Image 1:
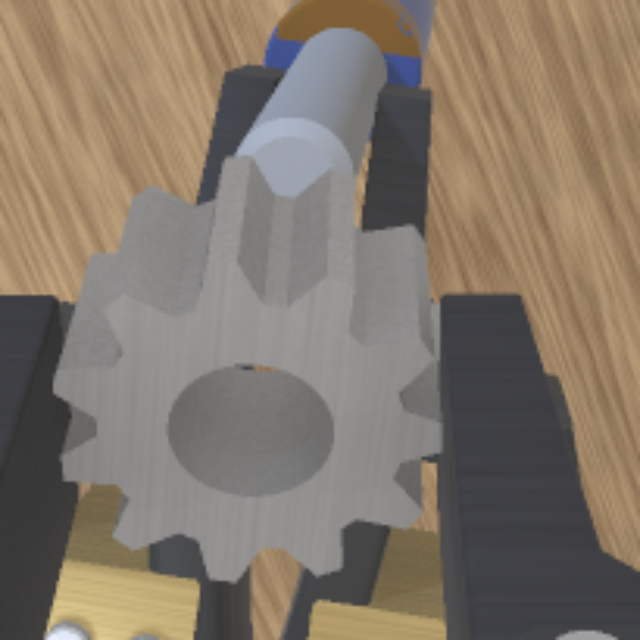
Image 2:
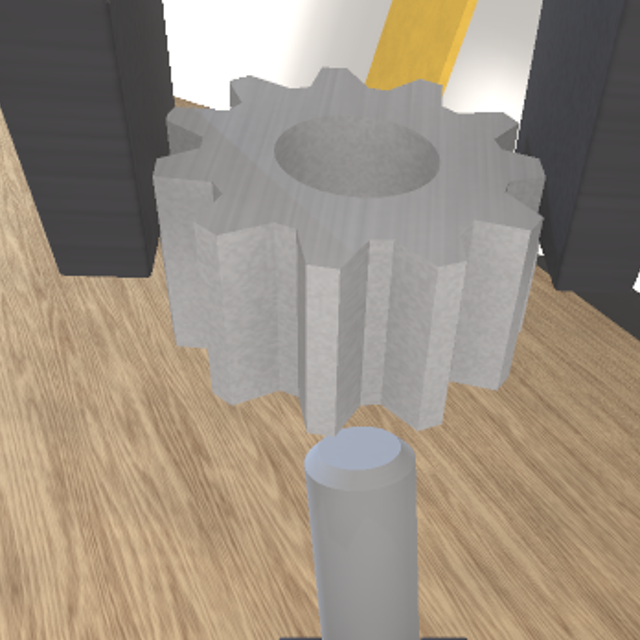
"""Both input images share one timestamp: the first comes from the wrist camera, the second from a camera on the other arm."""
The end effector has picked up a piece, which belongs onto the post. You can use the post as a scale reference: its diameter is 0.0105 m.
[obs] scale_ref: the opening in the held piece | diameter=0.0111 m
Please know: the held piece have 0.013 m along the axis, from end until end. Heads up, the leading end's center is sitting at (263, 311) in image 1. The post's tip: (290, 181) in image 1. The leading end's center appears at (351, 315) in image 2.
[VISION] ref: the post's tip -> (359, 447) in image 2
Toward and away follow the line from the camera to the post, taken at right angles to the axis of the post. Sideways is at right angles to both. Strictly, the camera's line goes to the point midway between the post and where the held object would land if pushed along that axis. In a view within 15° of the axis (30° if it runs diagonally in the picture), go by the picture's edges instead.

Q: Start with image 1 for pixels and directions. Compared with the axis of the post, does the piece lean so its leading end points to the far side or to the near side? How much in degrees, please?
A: 12° to the near side
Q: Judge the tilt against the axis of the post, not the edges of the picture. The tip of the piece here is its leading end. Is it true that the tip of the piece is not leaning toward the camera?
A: No
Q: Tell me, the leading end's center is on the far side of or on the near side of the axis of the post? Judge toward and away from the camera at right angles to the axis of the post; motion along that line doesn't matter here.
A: far side
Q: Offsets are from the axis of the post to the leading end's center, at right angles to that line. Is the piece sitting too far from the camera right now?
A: Yes
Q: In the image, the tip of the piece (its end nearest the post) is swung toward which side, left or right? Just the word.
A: left
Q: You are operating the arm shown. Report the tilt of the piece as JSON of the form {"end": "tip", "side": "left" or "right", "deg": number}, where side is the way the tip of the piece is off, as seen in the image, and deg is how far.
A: {"end": "tip", "side": "left", "deg": 10}
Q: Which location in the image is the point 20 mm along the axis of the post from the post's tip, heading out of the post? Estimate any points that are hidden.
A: (254, 259)
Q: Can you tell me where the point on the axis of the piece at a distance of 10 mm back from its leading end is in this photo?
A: (254, 398)
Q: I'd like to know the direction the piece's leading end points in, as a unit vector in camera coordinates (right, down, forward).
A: [0.01, -0.42, 0.91]
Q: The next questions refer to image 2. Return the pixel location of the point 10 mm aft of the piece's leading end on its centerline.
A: (356, 200)
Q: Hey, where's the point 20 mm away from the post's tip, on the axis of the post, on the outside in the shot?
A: (346, 237)
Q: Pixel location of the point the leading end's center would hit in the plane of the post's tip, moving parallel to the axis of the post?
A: (361, 480)
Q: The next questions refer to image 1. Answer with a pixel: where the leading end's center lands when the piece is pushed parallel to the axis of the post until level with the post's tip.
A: (290, 244)
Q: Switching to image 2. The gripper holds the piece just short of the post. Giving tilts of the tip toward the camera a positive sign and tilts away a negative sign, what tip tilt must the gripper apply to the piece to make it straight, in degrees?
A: +15°
